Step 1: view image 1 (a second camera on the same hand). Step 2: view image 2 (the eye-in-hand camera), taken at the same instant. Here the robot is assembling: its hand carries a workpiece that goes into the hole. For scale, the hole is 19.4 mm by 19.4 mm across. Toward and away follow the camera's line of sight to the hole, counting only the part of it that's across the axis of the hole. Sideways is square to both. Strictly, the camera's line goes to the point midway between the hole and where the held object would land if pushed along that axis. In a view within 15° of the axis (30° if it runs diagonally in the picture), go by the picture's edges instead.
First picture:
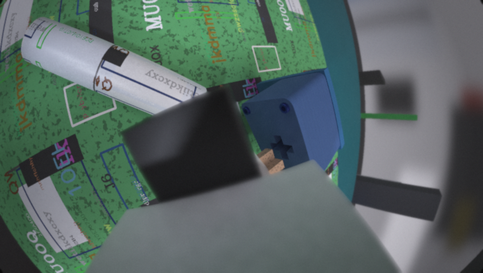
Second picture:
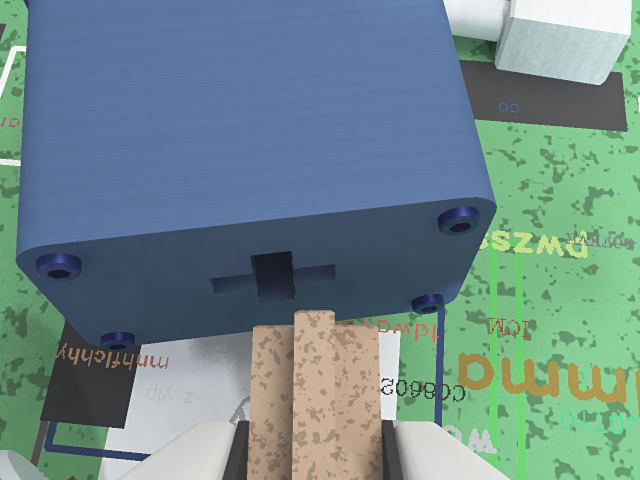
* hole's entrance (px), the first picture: (281, 147)
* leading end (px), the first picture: (273, 160)
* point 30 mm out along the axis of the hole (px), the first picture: (250, 177)
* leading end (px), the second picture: (316, 329)
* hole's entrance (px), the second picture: (274, 278)
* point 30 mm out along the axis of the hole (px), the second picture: (296, 477)
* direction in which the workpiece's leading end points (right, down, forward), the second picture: [0.00, -0.91, 0.42]
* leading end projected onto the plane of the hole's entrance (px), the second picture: (309, 282)
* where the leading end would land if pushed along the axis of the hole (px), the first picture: (280, 153)
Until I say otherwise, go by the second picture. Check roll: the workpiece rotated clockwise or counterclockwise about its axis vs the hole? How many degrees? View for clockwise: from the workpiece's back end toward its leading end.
counterclockwise, 1°
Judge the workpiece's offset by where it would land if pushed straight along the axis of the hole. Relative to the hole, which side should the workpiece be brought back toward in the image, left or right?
Left
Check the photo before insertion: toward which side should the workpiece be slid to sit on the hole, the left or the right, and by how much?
The left, 5.4 mm
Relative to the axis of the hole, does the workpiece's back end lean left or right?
left
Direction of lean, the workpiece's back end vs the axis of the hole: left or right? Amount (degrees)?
left, 7°
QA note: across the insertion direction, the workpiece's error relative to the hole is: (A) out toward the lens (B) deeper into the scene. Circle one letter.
B
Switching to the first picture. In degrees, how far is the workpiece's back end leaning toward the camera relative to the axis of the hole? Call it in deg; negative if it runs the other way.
4
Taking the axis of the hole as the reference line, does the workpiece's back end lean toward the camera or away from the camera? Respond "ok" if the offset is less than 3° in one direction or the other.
toward
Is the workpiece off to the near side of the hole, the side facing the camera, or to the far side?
far
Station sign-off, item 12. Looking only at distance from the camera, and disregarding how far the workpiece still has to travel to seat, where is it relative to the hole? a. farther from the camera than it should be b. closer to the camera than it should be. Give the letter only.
a
